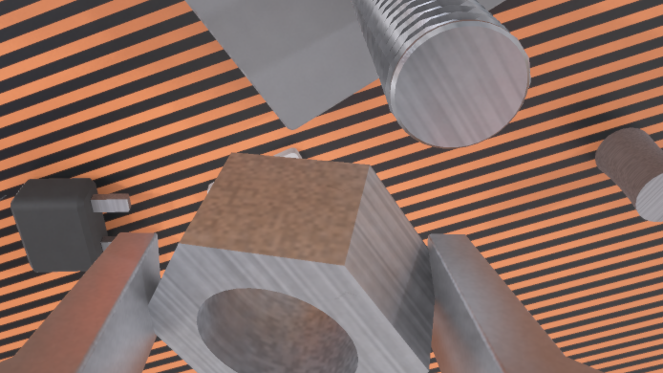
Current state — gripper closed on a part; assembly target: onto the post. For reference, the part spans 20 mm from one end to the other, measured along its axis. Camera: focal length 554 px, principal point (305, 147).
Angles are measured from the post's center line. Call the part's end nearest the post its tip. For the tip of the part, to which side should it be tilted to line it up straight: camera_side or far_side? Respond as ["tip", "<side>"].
["tip", "far_side"]
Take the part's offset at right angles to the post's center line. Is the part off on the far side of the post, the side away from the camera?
Yes
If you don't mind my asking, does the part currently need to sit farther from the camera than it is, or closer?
closer
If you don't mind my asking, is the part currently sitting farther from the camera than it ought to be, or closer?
farther
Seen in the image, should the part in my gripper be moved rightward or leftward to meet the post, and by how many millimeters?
Rightward, 31.6 mm
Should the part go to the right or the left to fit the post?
It should go to the right.
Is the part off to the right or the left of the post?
It's off to the left.
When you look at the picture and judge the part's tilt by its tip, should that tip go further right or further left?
The tip should go further left.
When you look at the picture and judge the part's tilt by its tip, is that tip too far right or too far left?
The tip is too far right.
